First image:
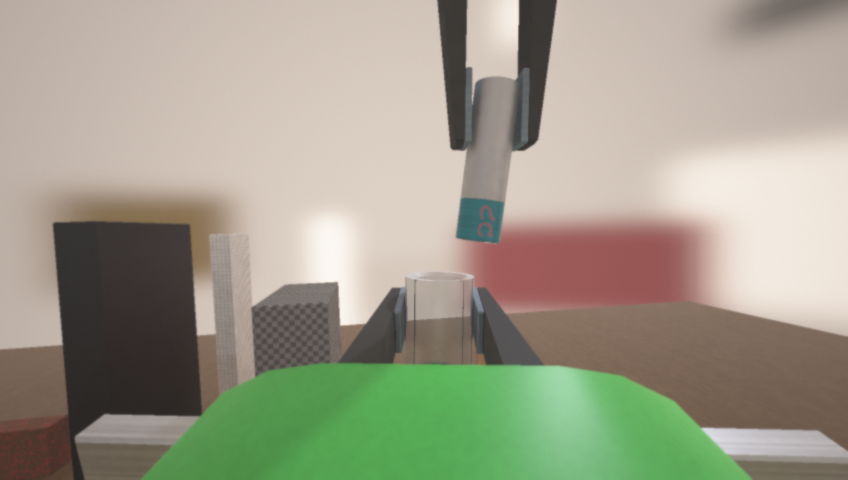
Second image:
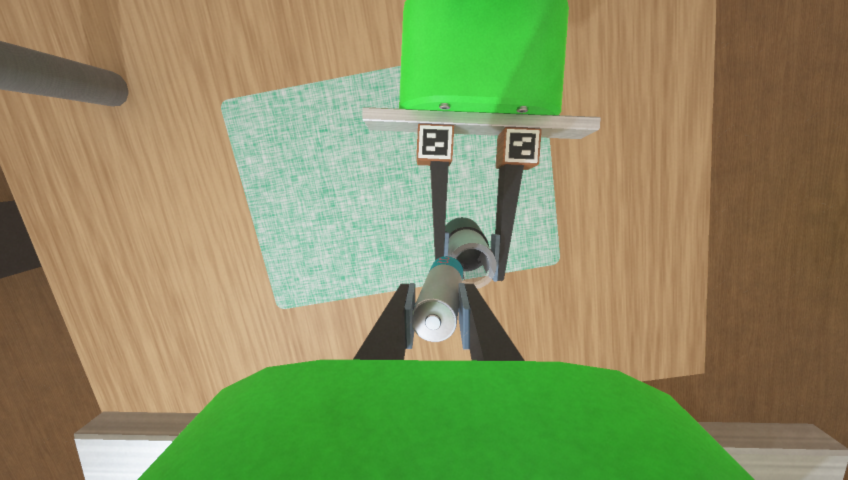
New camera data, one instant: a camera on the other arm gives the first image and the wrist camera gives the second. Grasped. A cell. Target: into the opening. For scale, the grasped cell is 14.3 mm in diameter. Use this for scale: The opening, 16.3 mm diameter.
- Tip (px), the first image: (477, 241)
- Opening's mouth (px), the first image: (439, 275)
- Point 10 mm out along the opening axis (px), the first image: (439, 245)
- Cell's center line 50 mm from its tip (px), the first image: (497, 85)
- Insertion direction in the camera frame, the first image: [-0.01, 1.00, 0.06]
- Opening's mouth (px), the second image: (472, 266)
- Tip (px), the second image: (446, 271)
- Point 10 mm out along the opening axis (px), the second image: (474, 272)
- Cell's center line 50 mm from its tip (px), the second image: (433, 321)
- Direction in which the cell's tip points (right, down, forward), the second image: [0.16, -0.23, 0.96]
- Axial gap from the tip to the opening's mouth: 12 mm
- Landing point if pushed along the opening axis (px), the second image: (446, 264)
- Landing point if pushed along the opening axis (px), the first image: (476, 276)
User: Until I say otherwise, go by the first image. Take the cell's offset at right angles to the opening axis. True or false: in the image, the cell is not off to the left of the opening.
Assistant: True
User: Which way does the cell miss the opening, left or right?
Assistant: right
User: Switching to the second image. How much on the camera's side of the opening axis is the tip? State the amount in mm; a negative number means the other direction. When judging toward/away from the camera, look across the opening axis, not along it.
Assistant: +4
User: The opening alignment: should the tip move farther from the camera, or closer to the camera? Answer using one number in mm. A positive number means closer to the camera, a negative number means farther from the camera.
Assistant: -4
